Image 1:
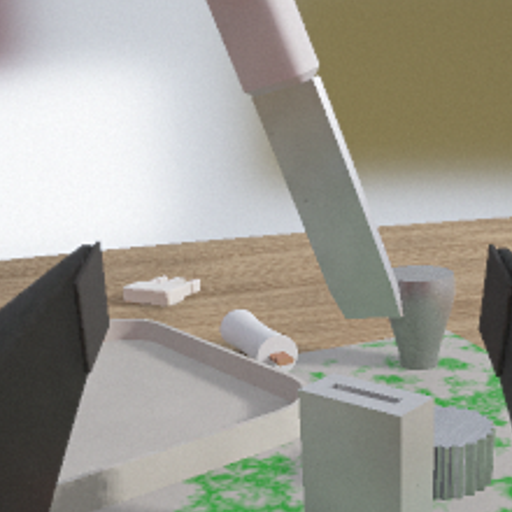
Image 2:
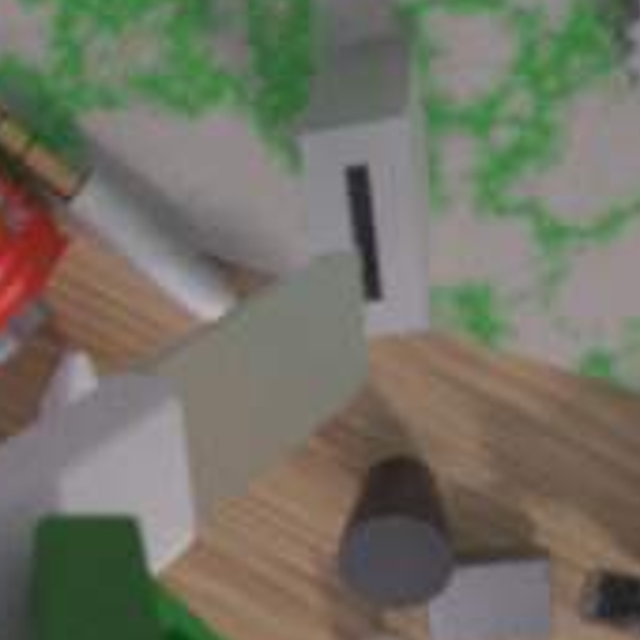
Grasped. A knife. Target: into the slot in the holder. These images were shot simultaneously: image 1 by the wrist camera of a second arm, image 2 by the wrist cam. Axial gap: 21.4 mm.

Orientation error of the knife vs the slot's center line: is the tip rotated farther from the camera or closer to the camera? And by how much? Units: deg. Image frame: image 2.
6° farther
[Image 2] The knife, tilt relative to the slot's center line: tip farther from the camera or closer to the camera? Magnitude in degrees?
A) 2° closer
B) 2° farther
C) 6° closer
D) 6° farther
D
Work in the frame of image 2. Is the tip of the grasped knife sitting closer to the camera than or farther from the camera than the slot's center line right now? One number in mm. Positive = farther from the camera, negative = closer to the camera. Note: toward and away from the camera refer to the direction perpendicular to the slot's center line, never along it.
3.1
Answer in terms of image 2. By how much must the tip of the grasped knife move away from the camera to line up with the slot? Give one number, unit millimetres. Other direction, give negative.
-3.1
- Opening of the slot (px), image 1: [364, 393]
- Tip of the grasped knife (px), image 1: [373, 316]
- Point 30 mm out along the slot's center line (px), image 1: [361, 282]
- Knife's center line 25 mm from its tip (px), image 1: [339, 228]
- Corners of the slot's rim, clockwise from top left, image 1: [328, 387], [336, 383], [402, 399], [395, 404]
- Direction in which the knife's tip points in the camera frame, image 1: [0.37, 0.87, 0.33]
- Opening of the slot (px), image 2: [364, 235]
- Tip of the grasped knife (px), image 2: [360, 311]
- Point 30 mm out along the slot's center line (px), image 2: [352, 315]
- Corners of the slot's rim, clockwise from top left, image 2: [343, 167], [368, 162], [383, 300], [360, 303]
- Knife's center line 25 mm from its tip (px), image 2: [289, 362]
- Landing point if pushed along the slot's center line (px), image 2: [367, 255]
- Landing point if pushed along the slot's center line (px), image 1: [375, 395]
